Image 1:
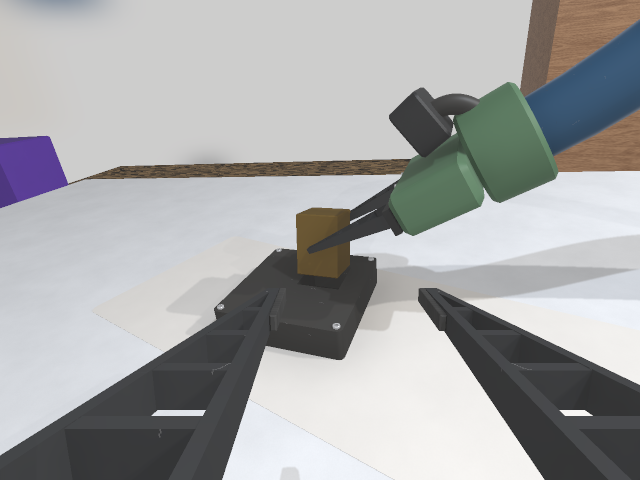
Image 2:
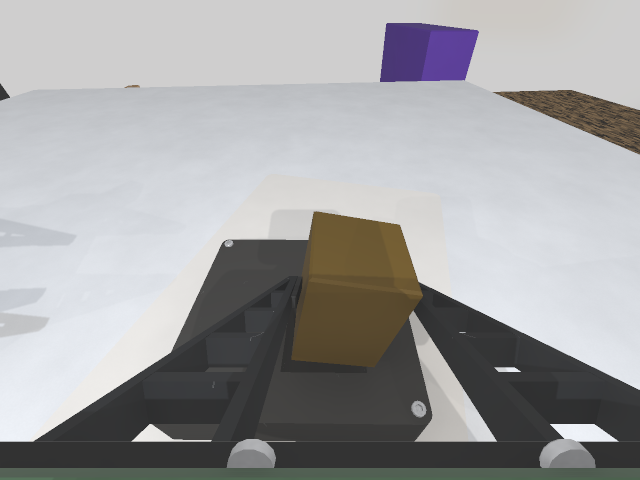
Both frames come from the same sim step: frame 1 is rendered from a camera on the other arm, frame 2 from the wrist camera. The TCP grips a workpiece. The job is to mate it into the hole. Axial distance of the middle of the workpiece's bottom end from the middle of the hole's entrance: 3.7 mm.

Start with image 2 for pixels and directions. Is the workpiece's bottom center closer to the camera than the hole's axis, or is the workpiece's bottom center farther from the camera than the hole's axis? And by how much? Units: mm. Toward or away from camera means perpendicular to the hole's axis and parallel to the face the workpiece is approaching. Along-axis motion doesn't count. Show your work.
Image 2: bottom at (332, 326), hole at (324, 333)
Image 1: bottom at (324, 269), hole at (324, 275)
Let g be the gap along the axis, d the offset away from image 2's camera, and s the offset to the right in image 2
s ≈ 4.2 mm
In image 2 it looks 2.9 mm out along the axis: 0.51 g + 0.86 d - 0.02 s = 2.9
In image 1 it looks 5.4 mm out along the axis: 0.86 g + 0.19 d + 0.47 s = 5.4
Solving: g = 3.7 mm, d = 1.3 mm
So: 1.3 mm farther

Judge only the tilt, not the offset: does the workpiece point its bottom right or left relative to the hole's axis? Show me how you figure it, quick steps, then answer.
Bottom at (332, 326)
50 mm back along its center line: (358, 258)
If it were straight, that would be at (333, 256)
The difference has a component of 24.4 px right
At about 2.56 px/mm, that's 24.4 / 2.56 = 9.5 mm
Its tail end leans asin(9.5 / 50) = 11° that way, so its bottom points left
So: left
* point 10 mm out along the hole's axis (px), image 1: (323, 266)
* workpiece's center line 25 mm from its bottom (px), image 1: (324, 244)
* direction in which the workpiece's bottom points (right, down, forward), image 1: [0.01, 0.97, 0.26]
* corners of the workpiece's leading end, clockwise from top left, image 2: (299, 293), (363, 301), (371, 365), (293, 358)
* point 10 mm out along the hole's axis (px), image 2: (324, 322)
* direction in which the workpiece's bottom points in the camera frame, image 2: [-0.19, 0.74, 0.65]
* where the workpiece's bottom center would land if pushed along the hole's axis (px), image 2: (332, 330)
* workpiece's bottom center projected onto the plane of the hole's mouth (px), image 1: (324, 273)

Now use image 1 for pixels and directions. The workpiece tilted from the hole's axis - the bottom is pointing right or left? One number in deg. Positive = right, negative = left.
-4

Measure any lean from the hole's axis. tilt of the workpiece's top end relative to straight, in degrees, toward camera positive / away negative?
-10°

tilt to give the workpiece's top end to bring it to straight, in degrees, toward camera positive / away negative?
+10°
